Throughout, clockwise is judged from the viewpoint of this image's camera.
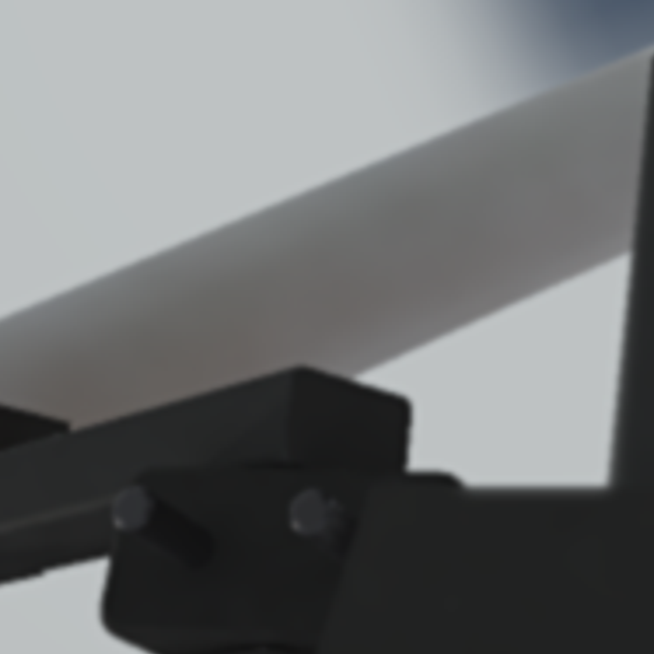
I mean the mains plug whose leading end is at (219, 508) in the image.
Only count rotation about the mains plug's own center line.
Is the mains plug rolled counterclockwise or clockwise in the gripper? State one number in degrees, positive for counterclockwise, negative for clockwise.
-2
